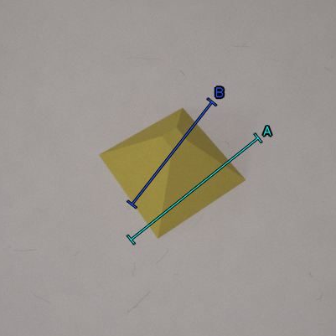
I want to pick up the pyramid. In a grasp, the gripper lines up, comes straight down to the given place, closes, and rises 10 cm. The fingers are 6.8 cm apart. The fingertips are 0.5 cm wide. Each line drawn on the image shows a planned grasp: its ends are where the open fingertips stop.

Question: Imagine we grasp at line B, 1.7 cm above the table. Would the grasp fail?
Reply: Yes.
